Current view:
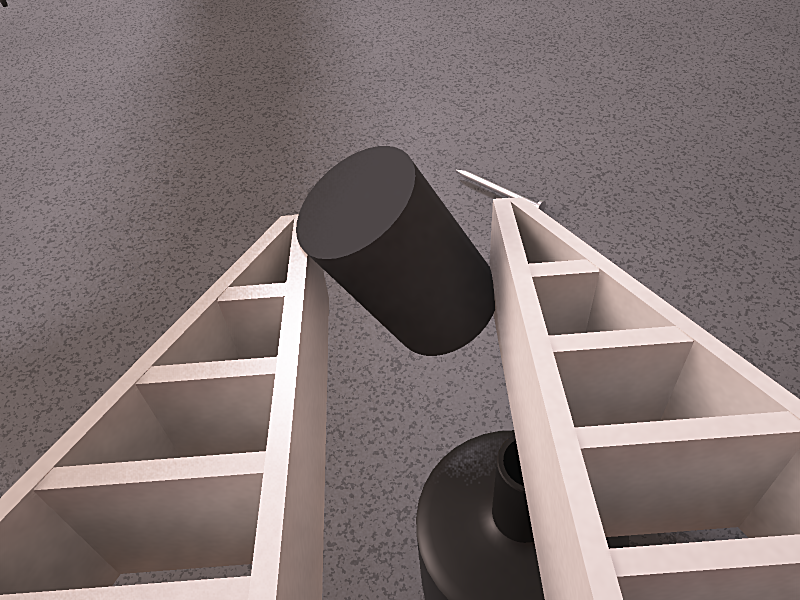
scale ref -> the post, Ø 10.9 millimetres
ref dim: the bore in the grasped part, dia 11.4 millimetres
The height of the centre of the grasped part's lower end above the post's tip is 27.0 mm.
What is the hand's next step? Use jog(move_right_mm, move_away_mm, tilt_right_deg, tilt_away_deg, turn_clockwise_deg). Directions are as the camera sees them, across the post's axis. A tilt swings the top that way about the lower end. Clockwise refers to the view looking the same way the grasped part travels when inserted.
jog(14.3, -8.0, 25, 10, 0)
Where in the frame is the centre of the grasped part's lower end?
(445, 305)
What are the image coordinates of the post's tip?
(531, 461)
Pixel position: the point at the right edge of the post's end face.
(566, 465)
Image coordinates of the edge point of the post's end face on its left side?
(497, 458)
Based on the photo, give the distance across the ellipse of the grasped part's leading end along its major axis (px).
115
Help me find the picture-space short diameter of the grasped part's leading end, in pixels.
85
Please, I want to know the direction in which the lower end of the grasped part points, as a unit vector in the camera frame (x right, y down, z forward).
[0.49, 0.51, 0.70]
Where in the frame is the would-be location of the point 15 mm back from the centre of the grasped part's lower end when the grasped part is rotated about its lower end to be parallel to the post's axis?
(444, 224)
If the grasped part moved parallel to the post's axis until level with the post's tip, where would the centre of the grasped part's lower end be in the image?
(447, 410)
